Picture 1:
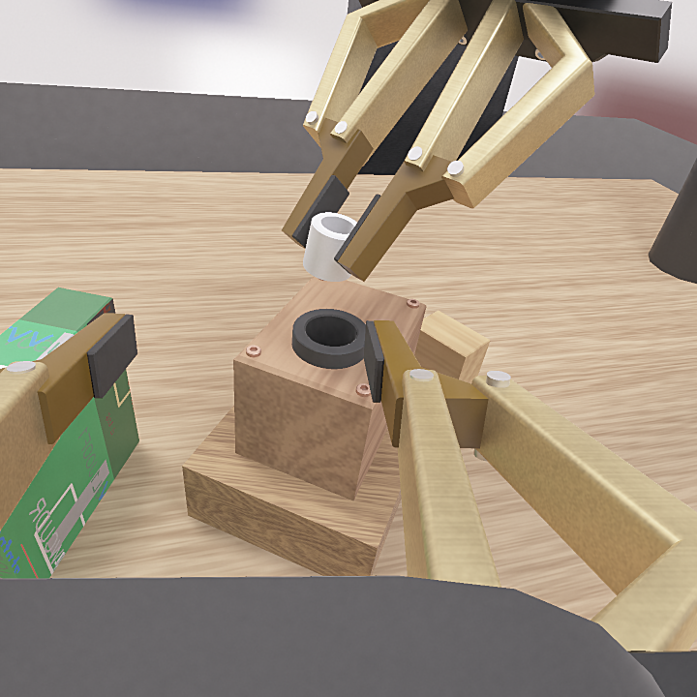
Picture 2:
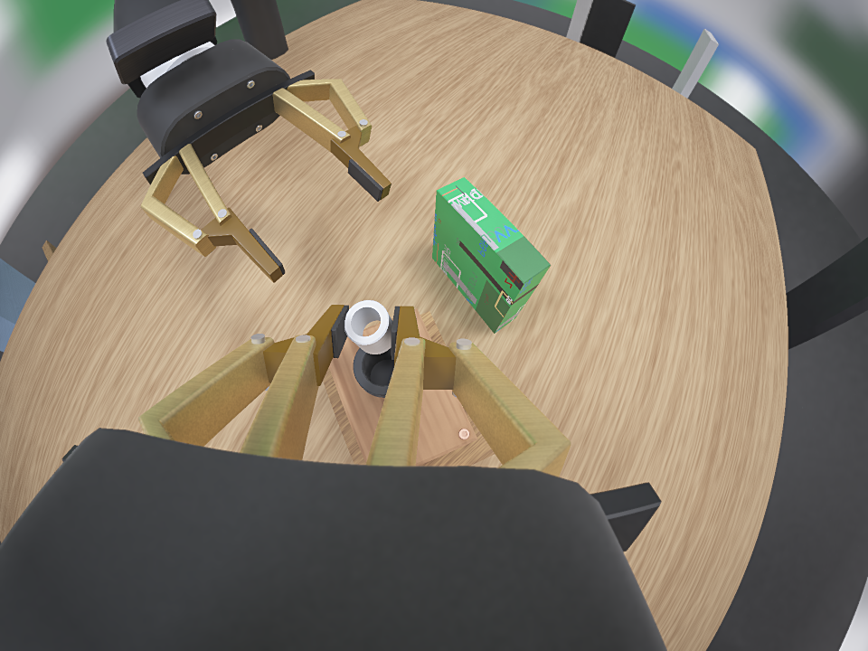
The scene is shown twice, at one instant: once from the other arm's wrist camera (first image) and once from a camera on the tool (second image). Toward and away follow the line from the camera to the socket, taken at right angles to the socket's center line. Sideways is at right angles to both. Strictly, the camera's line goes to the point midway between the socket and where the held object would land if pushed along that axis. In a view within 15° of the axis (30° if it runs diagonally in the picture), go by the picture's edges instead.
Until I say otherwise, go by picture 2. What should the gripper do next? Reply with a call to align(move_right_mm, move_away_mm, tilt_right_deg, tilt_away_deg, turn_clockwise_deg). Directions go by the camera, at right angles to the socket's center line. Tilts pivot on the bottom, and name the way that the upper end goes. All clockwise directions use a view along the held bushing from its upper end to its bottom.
align(-2.4, -5.4, 7, 0, 0)

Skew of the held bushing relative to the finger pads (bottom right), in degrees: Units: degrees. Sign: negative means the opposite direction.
9
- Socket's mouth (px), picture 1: (331, 329)
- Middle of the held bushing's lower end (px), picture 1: (327, 267)
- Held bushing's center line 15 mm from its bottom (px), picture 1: (337, 229)
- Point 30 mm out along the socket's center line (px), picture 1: (339, 261)
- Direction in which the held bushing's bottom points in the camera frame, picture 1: [-0.23, 0.74, 0.63]
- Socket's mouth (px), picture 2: (382, 365)
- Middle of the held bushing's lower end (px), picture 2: (376, 333)
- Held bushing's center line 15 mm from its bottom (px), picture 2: (366, 322)
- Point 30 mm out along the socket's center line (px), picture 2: (375, 347)
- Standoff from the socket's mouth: 30 mm
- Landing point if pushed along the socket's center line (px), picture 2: (383, 353)
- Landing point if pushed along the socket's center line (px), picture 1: (320, 335)
